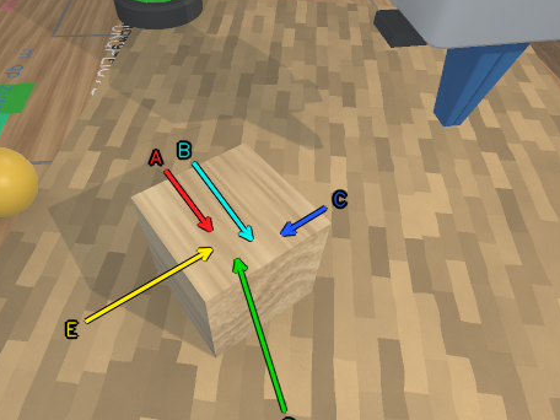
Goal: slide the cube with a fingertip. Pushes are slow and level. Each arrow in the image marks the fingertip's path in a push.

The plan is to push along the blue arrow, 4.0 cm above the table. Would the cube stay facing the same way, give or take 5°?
No

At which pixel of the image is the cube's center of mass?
(230, 249)

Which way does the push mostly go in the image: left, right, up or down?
left

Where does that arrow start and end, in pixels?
From (324, 208) to (283, 233)
